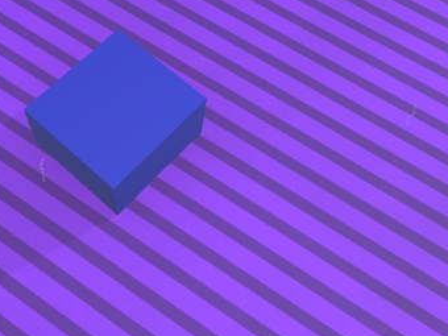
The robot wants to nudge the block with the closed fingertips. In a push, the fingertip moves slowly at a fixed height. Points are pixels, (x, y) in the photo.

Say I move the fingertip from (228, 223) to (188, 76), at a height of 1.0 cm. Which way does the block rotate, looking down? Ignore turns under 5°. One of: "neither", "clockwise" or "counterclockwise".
counterclockwise

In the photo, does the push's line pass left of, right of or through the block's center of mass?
Right of it

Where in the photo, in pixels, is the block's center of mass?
(117, 121)
